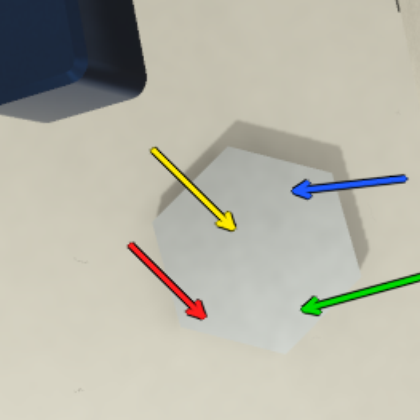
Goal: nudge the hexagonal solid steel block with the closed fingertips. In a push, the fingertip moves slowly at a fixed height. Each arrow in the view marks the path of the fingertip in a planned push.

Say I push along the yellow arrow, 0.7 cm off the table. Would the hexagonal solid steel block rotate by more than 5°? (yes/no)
no
